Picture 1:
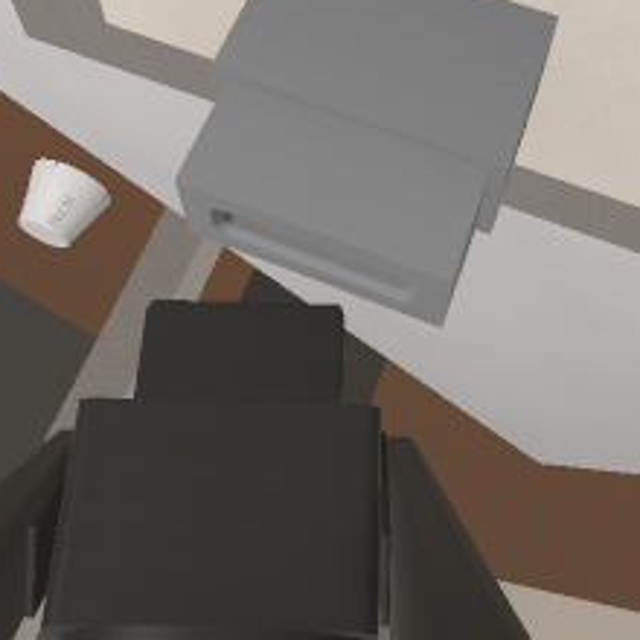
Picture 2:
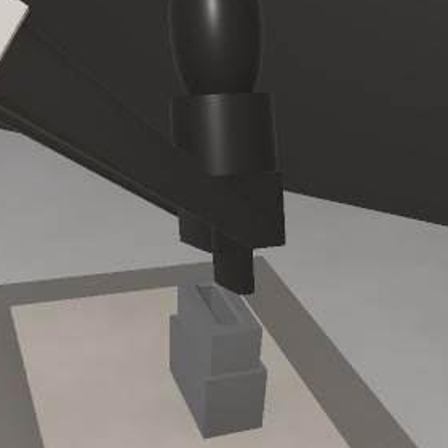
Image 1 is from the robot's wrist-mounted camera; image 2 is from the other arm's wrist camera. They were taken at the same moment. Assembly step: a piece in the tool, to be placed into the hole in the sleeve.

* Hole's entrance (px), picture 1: (311, 255)
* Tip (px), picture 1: (247, 308)
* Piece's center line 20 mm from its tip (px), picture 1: (231, 494)
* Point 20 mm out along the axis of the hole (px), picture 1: (240, 421)
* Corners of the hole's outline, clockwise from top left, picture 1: (216, 211), (407, 283), (405, 300), (221, 230)
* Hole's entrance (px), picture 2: (218, 302)
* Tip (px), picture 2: (234, 288)
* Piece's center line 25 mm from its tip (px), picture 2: (228, 202)
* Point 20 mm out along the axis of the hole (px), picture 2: (221, 243)
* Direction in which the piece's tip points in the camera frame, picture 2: [0.04, 0.95, 0.31]
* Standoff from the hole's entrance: 7.7 mm
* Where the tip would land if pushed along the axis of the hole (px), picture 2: (232, 310)
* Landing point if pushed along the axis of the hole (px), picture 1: (273, 249)
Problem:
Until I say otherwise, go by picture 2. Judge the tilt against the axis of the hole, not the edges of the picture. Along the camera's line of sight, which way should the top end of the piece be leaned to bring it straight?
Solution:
Toward the camera
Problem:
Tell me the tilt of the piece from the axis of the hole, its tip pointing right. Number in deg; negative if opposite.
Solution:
7
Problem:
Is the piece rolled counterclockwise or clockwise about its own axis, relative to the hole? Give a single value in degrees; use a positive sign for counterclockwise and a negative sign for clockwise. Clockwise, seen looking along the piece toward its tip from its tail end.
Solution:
0
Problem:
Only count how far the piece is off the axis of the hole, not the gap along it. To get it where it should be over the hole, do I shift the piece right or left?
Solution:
left
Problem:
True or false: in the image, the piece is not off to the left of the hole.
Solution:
True
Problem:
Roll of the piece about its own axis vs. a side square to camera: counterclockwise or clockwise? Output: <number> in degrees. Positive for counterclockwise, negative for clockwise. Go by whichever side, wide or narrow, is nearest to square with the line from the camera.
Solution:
19
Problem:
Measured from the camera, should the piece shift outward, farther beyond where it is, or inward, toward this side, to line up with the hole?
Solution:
Outward
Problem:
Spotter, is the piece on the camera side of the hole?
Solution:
Yes
